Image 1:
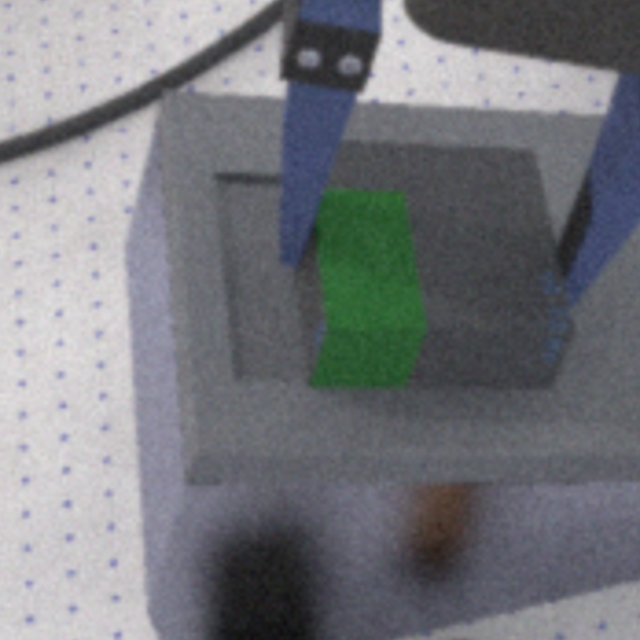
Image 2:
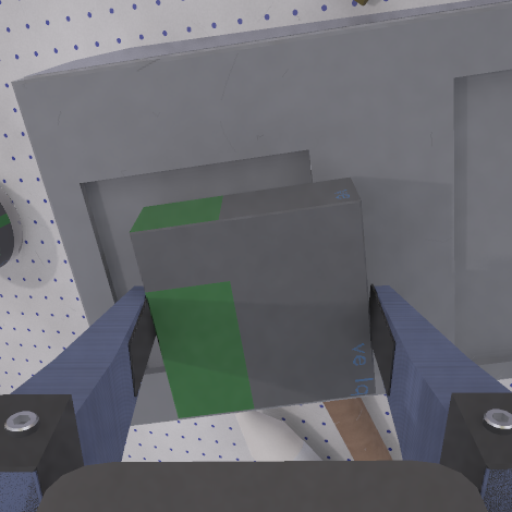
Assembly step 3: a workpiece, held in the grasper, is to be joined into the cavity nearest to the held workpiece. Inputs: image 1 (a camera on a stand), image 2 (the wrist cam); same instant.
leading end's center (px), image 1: (415, 293)
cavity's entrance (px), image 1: (357, 276)
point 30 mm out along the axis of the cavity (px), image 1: (387, 185)
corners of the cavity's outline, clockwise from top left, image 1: (213, 172), (467, 183), (506, 383), (234, 380)
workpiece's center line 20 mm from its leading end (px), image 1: (436, 233)
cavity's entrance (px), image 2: (214, 272)
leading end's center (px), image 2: (261, 285)
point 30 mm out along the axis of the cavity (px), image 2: (205, 323)
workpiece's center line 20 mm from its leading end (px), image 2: (261, 318)
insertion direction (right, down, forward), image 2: [-0.02, -0.46, 0.89]
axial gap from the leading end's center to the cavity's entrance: 1.0 mm
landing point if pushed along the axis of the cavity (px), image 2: (261, 284)
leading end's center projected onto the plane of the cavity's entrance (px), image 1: (414, 296)
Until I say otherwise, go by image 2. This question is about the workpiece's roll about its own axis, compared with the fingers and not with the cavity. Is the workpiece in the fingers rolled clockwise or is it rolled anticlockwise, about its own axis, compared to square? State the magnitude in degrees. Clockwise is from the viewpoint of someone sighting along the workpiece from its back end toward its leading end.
anticlockwise, 8°
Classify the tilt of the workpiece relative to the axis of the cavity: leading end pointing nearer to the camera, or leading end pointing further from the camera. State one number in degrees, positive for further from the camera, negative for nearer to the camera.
0
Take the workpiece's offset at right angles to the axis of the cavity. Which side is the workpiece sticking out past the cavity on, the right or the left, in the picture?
right
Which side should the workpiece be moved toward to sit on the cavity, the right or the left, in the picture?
left
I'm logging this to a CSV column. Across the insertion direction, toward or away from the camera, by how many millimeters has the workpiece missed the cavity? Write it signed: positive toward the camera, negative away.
-2.2
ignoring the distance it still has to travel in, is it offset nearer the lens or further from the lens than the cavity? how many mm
further from the lens, 2.2 mm
